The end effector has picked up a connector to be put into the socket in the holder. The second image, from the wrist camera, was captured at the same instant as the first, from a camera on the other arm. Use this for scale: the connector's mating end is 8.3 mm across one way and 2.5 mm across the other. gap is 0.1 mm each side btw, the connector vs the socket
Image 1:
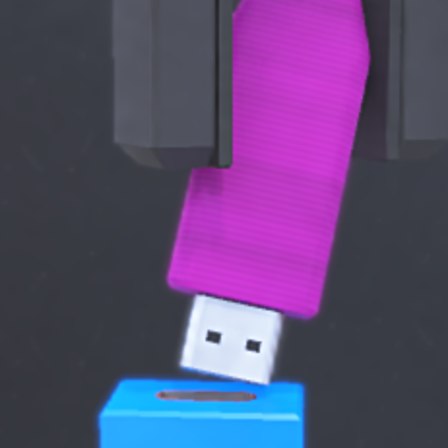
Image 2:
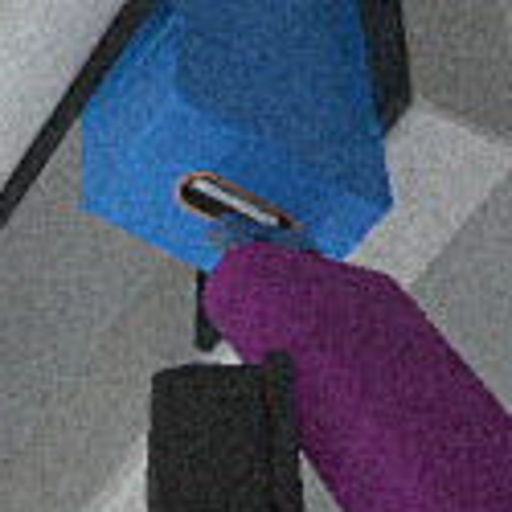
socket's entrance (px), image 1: [206, 396]
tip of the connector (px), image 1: [224, 378]
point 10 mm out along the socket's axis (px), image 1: [206, 287]
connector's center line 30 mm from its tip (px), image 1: [292, 63]
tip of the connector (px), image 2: [258, 237]
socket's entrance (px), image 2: [236, 210]
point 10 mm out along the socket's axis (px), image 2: [244, 311]
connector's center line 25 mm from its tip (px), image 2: [427, 459]
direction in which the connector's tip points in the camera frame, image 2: [-0.32, -0.42, 0.85]
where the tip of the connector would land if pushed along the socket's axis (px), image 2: [257, 221]
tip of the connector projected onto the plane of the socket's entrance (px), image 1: [224, 396]
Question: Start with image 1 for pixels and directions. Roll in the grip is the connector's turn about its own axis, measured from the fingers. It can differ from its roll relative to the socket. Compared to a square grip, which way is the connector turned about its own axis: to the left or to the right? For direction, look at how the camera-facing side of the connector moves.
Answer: left
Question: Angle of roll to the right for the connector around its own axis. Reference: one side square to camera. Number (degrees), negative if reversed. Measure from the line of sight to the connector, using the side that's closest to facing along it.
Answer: +4
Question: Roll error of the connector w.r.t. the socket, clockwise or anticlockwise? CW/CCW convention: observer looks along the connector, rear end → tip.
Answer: anticlockwise
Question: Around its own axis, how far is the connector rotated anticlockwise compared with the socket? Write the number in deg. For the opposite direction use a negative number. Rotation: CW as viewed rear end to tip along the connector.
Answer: +7
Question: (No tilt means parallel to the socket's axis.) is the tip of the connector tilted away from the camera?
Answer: no
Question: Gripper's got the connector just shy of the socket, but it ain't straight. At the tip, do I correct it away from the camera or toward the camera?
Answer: Away
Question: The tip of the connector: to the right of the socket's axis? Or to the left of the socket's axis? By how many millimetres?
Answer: right, 1.7 mm
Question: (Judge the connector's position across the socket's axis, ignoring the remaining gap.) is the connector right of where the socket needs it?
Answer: yes
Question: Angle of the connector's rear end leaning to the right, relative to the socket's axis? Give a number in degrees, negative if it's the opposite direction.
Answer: +12
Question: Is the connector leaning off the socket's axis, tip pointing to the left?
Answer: yes
